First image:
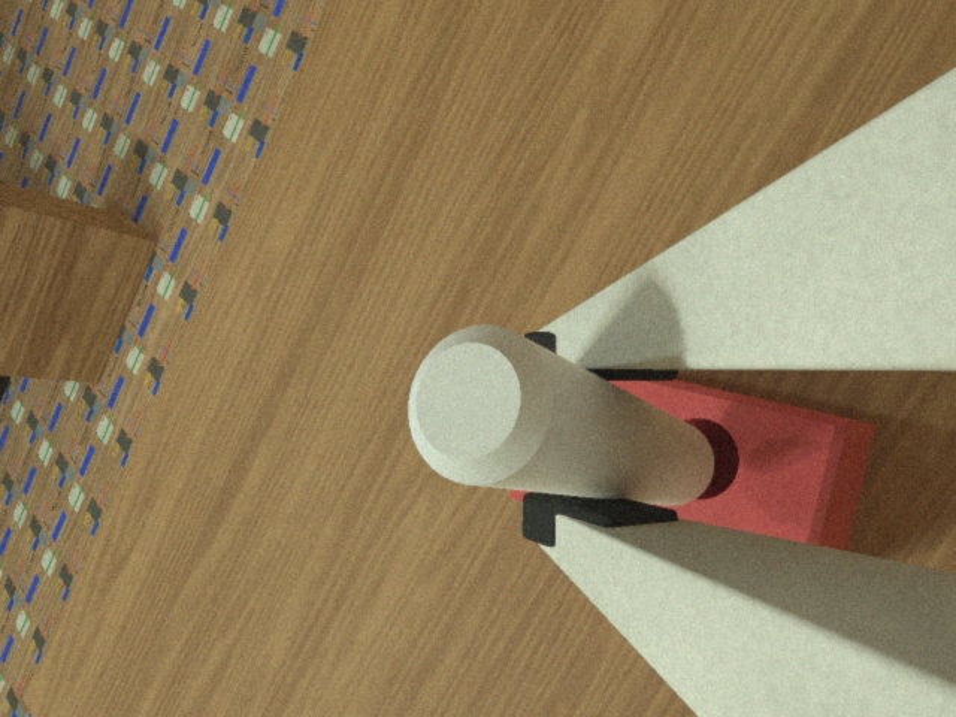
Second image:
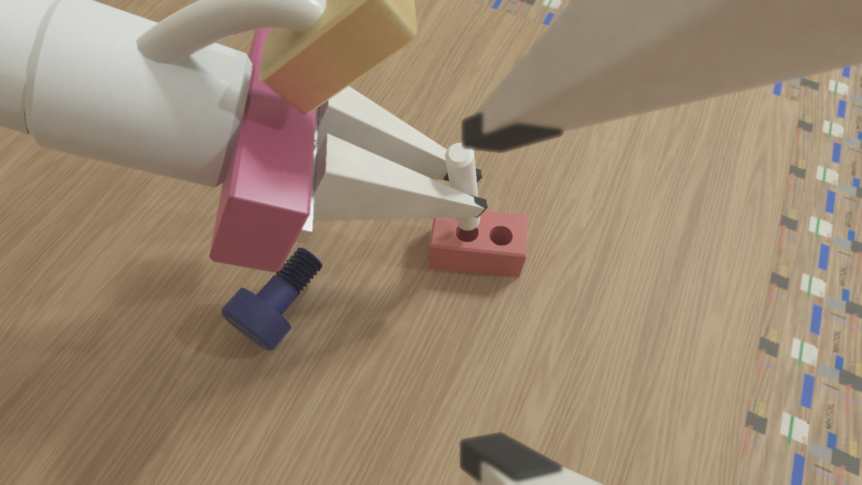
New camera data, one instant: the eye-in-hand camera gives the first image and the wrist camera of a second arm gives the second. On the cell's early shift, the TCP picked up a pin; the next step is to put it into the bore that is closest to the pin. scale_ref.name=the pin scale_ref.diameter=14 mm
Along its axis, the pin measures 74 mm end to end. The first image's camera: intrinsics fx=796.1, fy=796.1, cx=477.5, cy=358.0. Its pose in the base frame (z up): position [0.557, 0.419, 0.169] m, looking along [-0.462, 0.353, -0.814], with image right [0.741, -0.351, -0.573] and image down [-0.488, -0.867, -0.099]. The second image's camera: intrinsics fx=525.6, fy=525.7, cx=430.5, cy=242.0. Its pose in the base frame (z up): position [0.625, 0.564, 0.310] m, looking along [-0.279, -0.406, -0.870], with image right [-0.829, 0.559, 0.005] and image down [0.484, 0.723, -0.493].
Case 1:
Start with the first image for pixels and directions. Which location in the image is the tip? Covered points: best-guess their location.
[673, 463]
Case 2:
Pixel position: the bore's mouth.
[698, 458]
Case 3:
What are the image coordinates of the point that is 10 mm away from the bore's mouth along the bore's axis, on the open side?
[677, 458]
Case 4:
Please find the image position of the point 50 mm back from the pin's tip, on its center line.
[567, 431]
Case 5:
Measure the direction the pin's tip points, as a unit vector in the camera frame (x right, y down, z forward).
[0.45, 0.19, 0.87]
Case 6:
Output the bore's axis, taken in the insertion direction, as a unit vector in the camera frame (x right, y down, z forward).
[0.57, 0.10, 0.81]
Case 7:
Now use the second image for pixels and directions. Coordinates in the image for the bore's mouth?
[467, 232]
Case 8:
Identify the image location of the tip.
[468, 221]
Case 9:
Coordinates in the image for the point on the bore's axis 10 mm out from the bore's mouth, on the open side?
[468, 223]
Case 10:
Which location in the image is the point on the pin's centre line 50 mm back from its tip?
[462, 179]
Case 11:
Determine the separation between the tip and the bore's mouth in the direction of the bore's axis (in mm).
11.3 mm
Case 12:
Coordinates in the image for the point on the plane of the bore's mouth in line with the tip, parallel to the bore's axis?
[467, 230]
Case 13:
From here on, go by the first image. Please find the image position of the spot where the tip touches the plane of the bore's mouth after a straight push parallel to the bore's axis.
[697, 462]
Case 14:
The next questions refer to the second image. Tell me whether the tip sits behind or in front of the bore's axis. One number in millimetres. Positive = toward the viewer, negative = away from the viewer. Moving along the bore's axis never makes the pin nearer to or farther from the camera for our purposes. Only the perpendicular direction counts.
-0.8
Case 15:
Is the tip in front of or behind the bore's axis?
behind
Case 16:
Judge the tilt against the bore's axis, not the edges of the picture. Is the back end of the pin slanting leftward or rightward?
It slants leftward.
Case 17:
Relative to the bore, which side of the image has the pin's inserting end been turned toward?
Right
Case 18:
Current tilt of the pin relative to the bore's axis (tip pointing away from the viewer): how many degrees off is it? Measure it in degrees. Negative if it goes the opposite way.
+6.8
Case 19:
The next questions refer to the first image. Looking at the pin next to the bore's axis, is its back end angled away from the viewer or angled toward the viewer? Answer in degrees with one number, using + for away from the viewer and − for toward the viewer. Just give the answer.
-8.3
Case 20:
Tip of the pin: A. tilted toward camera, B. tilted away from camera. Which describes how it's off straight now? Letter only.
B
